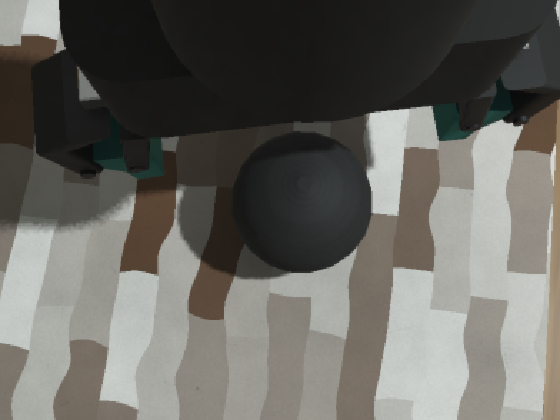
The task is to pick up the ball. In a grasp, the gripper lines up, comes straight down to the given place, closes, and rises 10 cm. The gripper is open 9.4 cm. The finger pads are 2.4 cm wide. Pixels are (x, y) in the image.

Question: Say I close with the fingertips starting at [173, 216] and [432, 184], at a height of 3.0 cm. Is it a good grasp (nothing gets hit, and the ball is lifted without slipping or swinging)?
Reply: Yes
